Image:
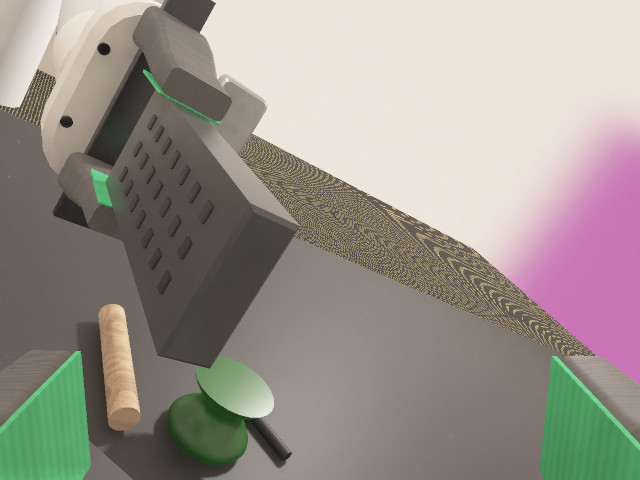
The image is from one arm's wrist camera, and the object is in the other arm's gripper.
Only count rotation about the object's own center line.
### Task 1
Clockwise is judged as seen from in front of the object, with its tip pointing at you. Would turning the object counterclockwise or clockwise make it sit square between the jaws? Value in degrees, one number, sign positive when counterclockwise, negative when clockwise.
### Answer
0

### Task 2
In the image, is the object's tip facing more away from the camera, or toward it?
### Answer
Toward
